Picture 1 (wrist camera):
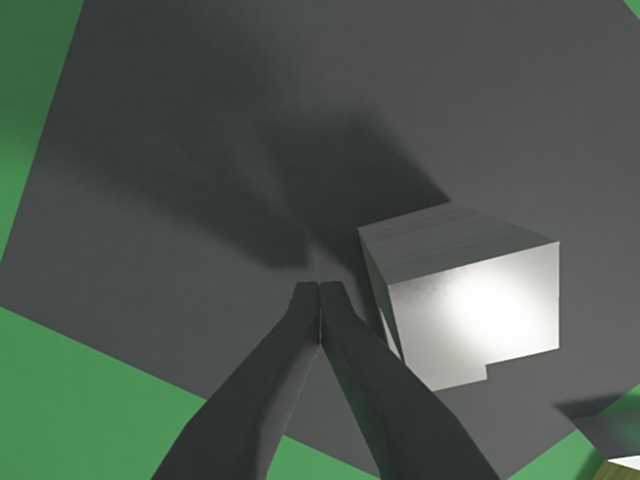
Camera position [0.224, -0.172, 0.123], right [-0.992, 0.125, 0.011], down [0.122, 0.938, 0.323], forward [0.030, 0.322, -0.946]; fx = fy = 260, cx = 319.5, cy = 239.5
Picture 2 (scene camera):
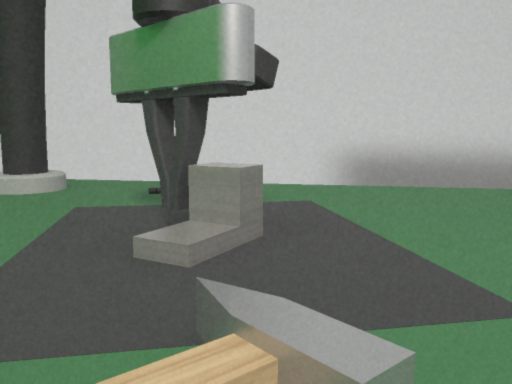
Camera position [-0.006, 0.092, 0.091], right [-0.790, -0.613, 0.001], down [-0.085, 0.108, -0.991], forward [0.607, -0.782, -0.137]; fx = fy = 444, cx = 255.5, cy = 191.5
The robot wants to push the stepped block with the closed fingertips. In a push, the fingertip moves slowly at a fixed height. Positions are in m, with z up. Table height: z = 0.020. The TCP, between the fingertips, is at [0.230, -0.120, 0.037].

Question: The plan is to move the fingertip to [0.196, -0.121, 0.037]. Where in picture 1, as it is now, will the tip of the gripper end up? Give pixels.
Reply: [409, 283]

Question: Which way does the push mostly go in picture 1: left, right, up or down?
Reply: right

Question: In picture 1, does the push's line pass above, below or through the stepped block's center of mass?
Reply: Above it

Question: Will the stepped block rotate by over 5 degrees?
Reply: Yes

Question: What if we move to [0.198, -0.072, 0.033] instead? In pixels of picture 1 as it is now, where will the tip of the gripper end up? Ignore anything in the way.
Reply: [403, 377]

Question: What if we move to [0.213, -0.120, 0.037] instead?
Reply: [364, 292]
